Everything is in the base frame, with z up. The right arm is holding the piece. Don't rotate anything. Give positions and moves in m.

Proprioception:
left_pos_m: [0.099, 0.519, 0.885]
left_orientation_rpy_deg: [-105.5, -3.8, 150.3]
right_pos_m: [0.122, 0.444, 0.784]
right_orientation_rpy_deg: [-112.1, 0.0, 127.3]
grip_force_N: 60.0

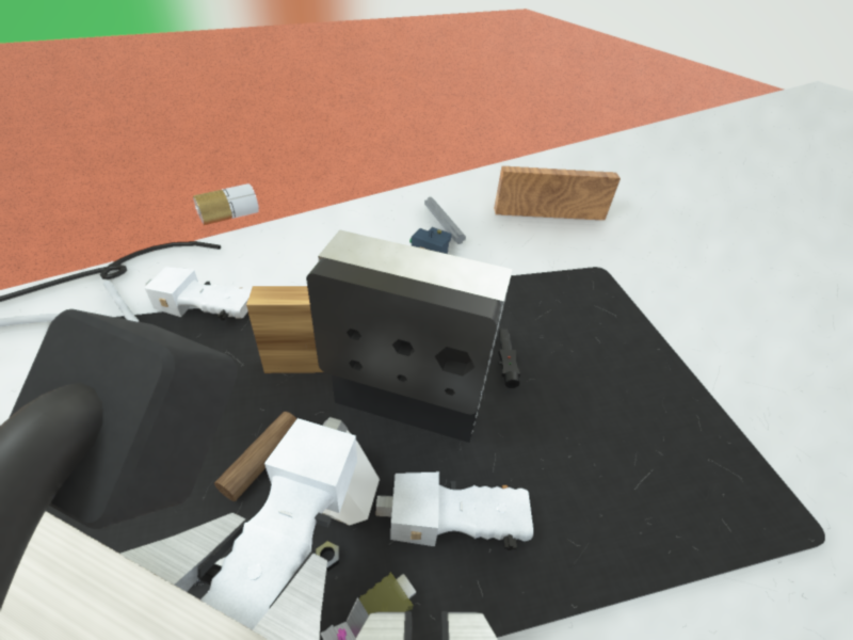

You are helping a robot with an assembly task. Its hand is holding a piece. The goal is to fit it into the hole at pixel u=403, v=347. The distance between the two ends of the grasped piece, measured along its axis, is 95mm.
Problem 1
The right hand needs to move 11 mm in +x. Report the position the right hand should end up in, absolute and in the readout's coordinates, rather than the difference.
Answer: [0.133, 0.444, 0.784]
